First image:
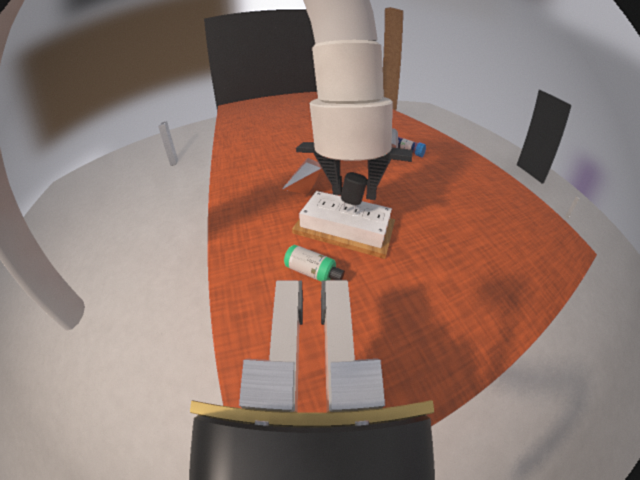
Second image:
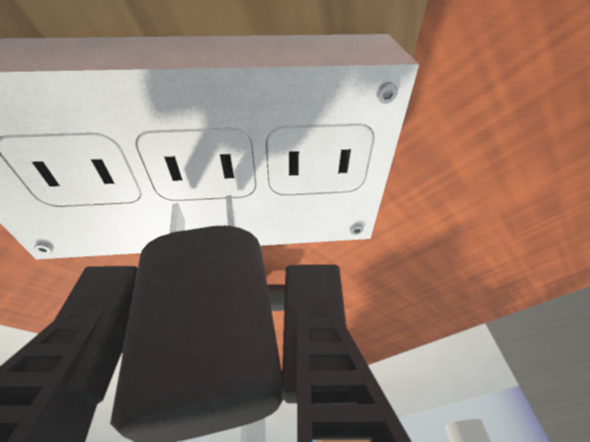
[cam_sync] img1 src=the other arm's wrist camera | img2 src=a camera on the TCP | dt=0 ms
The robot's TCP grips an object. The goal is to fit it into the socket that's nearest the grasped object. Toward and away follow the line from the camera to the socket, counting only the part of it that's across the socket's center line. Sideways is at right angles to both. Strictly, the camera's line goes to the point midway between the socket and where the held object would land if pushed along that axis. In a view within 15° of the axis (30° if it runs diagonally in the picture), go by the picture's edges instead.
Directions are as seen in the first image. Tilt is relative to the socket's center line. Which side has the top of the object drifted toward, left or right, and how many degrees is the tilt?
Right, 7°
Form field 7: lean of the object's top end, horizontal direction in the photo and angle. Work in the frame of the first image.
Right, 7°
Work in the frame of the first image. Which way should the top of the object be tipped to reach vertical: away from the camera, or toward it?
away
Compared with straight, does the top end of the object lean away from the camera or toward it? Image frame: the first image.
toward
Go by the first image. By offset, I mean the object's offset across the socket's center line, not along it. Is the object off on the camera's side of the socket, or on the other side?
the camera's side
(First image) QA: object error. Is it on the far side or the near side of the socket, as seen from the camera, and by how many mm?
Near side, 8.6 mm
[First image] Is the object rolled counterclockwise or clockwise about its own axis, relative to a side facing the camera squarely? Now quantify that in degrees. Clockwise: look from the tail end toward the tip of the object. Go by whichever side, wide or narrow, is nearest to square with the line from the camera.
Can't tell exactly from this view: probably between 24° clockwise and 11° counterclockwise. A closer look or another angle would help.
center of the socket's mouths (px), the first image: (350,209)
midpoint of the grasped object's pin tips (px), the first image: (348,210)
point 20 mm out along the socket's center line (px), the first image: (351,195)
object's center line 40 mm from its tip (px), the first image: (355,182)
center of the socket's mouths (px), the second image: (200,167)
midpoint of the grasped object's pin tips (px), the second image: (205,207)
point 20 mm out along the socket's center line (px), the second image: (187,229)
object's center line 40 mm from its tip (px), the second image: (206,374)
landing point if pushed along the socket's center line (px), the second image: (207,195)
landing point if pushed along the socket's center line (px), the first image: (348,213)
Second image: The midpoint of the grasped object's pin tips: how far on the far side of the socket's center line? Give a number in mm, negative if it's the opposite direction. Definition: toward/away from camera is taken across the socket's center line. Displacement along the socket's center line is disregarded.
8.5
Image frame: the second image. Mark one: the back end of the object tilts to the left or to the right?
right
